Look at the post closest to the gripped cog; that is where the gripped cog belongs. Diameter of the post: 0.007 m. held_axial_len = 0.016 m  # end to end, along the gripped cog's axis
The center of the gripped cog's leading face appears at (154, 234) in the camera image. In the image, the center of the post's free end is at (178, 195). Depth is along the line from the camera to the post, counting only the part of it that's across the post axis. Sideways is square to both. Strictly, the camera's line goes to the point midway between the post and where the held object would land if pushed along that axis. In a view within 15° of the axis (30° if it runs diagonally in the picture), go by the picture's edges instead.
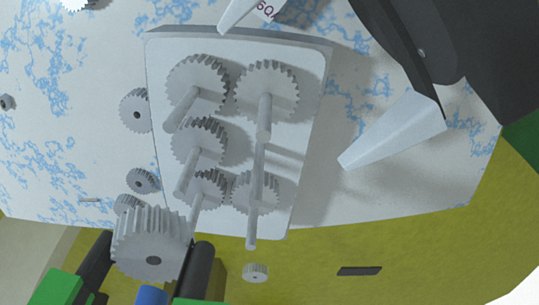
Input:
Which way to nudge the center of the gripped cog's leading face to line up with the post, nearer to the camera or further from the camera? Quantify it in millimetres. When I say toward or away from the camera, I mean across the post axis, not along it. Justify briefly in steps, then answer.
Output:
Leading end at (154, 234), post at (178, 195)
Gap along the axis ≈ 30.3 mm
Pushed straight on, it lands at (171, 191)
Its miss has a component of 0.4 px nearer to the camera
Scale that way ≈ 1.16 px/mm
Offset = 0.4 / 1.16 = 0.3 mm
Answer: Further, 0.3 mm
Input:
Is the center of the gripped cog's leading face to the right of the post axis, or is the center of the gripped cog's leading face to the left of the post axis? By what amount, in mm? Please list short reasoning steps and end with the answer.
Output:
Leading end at (154, 234), post at (178, 195)
Gap along the axis ≈ 30.3 mm
Pushed straight on, it lands at (171, 191)
Its miss has a component of 7.9 px to the left
Scale that way ≈ 1.77 px/mm
Offset = 7.9 / 1.77 = 4.5 mm
Answer: Left, 4.5 mm
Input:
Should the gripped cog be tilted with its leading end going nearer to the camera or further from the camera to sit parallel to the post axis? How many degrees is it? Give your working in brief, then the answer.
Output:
Leading end at (154, 234)
10 mm back along its center line: (153, 250)
If it were straight, that would be at (147, 251)
The difference has a component of 2.0 px nearer to the camera
At about 0.97 px/mm, that's 2.0 / 0.97 = 2.1 mm
Its back end leans asin(2.1 / 10) = 12° that way, so its leading end points further from the camera
Answer: Nearer, 12°
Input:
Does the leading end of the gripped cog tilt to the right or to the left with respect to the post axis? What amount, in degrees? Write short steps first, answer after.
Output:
Leading end at (154, 234)
10 mm back along its center line: (153, 250)
If it were straight, that would be at (147, 251)
The difference has a component of 5.3 px to the right
At about 2.18 px/mm, that's 5.3 / 2.18 = 2.4 mm
Its back end leans asin(2.4 / 10) = 14° that way, so its leading end points to the left
Answer: Left, 14°
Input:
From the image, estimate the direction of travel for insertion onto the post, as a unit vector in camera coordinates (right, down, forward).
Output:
[0.01, -0.59, 0.81]
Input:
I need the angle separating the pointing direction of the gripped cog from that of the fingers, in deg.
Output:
19°
